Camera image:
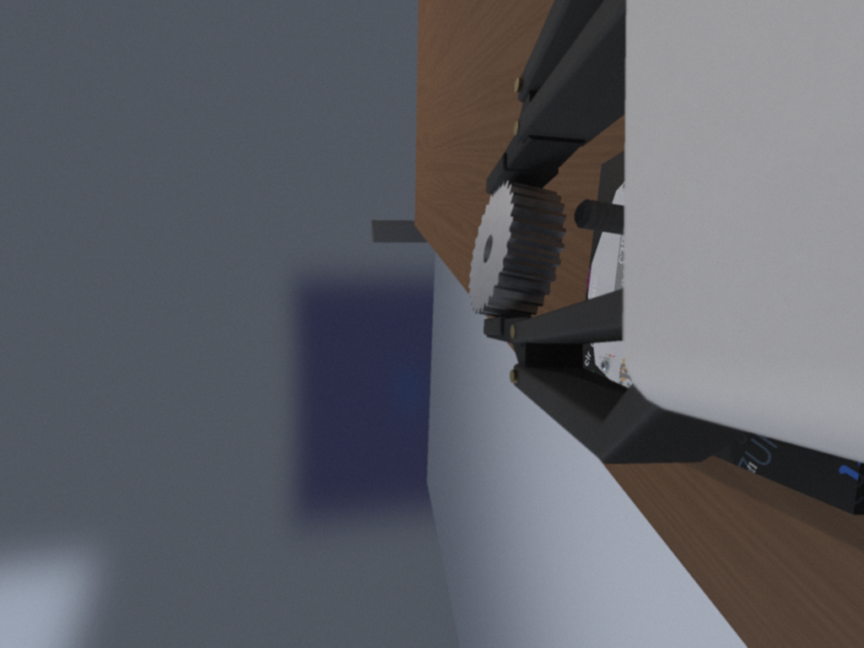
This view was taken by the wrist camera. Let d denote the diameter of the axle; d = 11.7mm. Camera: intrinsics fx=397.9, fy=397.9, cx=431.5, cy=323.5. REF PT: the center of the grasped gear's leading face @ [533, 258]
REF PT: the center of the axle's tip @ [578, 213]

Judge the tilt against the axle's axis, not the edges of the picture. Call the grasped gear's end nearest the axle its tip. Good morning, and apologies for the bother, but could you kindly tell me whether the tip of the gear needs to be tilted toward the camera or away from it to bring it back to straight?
Away
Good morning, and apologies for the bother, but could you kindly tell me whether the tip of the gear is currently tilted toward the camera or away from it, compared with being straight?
Toward
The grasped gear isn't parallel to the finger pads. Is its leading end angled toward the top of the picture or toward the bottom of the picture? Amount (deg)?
down, 8 degrees
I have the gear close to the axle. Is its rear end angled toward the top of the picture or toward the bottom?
Top
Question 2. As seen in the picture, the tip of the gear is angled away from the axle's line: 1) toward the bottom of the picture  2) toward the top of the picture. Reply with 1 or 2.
1
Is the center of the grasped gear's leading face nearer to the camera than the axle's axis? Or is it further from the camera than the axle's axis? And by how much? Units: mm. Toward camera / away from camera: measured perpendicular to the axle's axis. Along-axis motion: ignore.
further, 10.7 mm
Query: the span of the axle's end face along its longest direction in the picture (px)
20 px
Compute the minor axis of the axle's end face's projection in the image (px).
9 px
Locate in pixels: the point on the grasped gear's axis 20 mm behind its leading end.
[490, 249]
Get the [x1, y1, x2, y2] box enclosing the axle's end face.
[574, 203, 584, 222]
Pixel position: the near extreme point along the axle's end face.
[583, 213]
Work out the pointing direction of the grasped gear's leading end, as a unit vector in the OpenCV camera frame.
[0.98, 0.17, 0.15]
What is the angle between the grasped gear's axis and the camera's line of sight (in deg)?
69 degrees
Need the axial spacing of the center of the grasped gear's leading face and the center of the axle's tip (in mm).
10.8 mm
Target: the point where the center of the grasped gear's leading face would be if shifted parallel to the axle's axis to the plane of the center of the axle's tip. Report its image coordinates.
[556, 261]
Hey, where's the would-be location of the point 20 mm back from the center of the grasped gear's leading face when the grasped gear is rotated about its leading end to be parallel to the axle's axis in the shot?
[490, 251]
